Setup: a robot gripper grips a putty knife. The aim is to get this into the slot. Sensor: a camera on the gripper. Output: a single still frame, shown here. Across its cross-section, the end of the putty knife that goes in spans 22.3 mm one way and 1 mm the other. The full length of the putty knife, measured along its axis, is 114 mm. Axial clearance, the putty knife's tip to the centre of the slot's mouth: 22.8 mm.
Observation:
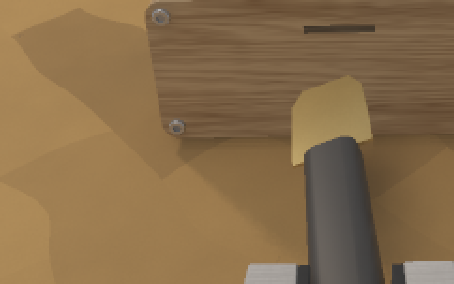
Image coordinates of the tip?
(325, 84)

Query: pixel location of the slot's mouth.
(339, 29)

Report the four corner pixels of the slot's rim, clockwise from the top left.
(303, 26), (375, 25), (375, 32), (303, 33)

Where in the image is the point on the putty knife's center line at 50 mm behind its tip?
(336, 185)

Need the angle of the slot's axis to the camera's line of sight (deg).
29 degrees

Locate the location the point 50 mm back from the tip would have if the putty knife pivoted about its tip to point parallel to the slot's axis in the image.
(322, 197)

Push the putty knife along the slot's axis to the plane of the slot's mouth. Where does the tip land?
(326, 46)

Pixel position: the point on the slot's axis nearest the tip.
(339, 65)

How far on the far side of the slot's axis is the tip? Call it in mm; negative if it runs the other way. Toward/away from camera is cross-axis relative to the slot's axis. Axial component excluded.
7

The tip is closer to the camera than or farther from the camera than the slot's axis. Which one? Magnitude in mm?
Farther, 7 mm

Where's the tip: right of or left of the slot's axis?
Left

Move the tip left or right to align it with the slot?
Right

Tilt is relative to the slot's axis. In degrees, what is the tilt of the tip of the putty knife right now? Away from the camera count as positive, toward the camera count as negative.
+4°

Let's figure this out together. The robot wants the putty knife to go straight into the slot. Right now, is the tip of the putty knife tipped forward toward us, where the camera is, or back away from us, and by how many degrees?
Back away from us, 4 degrees.

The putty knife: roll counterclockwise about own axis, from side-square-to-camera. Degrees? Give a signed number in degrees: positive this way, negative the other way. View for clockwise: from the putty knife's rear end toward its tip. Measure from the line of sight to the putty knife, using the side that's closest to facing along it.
15

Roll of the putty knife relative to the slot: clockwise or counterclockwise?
Counterclockwise

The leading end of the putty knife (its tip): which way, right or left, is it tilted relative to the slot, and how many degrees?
Left, 4°

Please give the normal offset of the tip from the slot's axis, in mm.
8 mm
